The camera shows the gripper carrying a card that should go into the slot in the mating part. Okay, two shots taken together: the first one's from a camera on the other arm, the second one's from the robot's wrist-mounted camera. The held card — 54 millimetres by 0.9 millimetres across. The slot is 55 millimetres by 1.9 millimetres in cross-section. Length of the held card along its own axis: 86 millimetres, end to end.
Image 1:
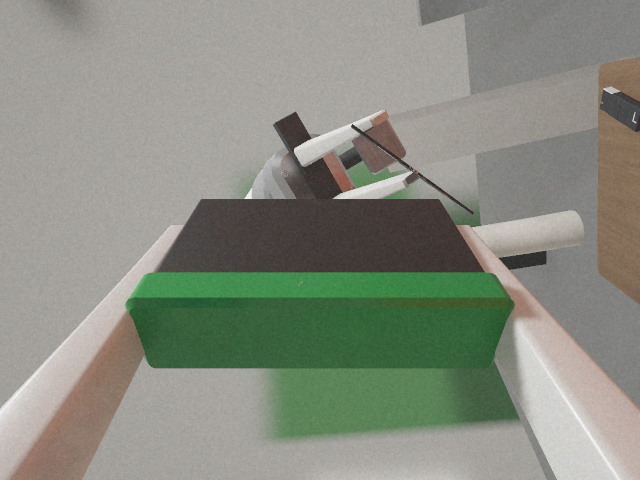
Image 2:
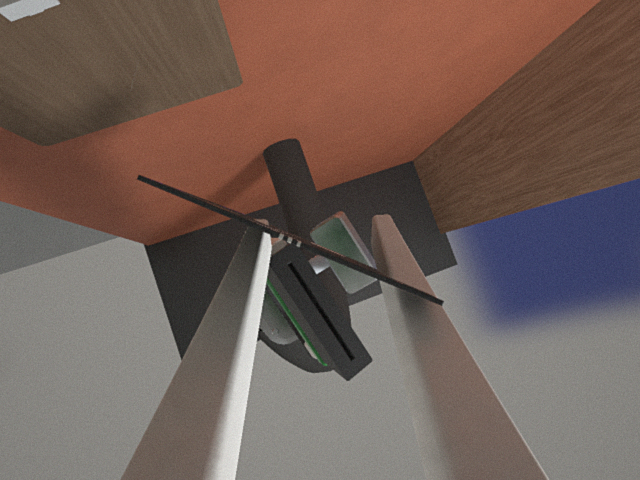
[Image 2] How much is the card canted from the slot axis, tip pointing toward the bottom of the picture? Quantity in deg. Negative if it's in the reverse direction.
-5
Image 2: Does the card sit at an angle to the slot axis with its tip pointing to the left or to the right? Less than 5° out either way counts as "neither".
Right
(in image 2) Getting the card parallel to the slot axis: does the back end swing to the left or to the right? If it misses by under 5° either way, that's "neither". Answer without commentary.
Right
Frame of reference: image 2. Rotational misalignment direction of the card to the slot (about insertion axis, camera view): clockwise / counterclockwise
counterclockwise
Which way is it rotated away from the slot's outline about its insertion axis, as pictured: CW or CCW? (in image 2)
CCW
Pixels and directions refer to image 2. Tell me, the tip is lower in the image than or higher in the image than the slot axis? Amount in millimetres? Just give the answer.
31 mm higher
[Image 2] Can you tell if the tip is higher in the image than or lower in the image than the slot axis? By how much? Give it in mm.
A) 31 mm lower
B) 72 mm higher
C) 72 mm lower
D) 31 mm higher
D
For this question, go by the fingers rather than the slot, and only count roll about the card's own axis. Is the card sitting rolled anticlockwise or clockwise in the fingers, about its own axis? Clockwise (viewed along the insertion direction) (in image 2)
Clockwise
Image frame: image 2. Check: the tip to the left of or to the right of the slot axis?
Left
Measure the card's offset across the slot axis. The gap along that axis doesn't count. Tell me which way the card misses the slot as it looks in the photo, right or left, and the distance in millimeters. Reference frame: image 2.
Left, 14 millimeters
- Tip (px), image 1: (413, 170)
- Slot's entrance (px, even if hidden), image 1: (319, 223)
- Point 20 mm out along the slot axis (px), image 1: (319, 194)
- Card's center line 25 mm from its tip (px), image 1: (404, 164)
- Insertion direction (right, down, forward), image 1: [0.00, 0.53, -0.85]
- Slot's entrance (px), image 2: (321, 311)
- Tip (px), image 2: (307, 241)
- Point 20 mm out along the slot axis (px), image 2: (334, 316)
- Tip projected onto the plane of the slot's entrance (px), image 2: (293, 246)
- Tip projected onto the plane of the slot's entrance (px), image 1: (434, 205)
